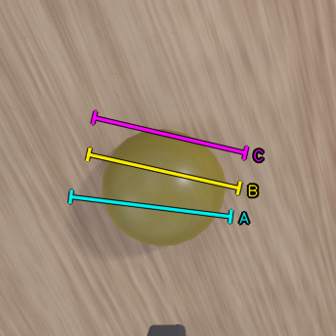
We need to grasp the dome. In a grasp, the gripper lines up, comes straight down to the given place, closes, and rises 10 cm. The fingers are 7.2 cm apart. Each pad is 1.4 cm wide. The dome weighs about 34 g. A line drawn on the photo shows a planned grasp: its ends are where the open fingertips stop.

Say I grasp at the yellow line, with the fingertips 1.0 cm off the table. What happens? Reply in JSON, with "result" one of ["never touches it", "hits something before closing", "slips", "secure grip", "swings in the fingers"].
{"result": "secure grip"}
